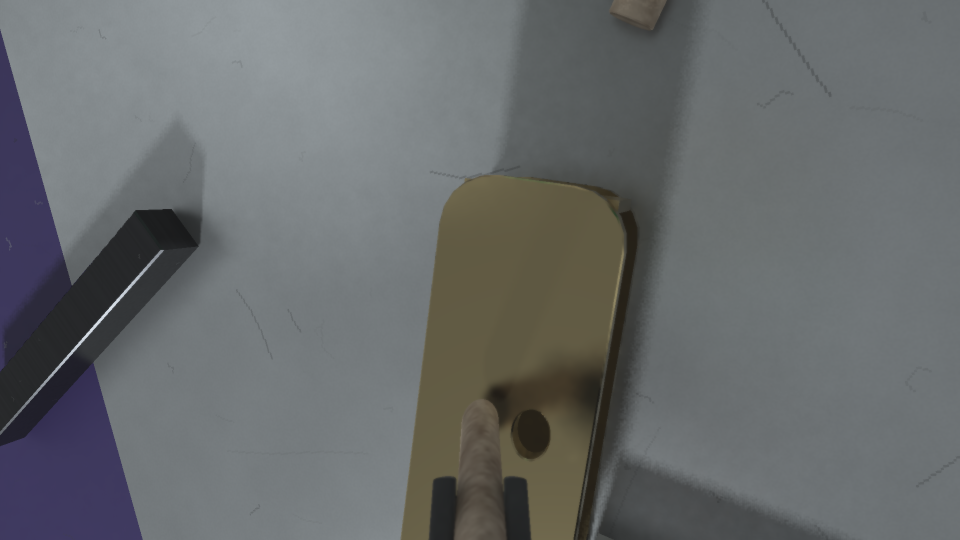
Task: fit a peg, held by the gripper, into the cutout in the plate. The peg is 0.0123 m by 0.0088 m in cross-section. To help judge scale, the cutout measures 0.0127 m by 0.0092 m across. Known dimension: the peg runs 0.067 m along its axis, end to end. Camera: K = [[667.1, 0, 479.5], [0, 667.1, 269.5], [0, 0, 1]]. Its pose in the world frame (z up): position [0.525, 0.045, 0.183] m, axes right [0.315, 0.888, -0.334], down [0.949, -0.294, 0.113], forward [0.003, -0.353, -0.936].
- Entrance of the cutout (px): (530, 435)
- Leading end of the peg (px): (480, 422)
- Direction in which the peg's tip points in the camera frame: [0.00, -0.19, 0.98]
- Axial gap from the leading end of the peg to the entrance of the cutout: 5.6 mm
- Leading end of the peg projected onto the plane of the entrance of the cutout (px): (487, 415)
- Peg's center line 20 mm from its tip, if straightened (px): (448, 453)
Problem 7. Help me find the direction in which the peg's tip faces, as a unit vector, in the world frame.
[-0.18, -0.29, -0.94]
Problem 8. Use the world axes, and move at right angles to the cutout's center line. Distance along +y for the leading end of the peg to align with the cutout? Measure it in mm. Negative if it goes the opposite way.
+9.1
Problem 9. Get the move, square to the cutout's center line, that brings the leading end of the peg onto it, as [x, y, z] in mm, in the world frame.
[7.2, 9.1, 0.0]
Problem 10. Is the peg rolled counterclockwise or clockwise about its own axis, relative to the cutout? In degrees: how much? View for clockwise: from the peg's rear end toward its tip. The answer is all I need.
1° clockwise
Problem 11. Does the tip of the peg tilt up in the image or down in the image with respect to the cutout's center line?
Up
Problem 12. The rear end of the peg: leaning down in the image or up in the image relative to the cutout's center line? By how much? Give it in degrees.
4° down
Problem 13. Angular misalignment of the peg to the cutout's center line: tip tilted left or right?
Left
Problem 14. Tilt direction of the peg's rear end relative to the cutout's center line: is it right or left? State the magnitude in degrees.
19° right
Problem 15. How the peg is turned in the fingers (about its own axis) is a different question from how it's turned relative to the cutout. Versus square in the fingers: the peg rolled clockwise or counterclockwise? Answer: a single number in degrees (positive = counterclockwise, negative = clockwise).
-8
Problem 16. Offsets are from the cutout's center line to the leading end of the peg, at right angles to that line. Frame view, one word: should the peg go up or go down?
down
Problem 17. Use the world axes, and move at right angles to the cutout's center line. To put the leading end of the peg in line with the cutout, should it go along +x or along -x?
+x
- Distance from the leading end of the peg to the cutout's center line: 11.6 mm
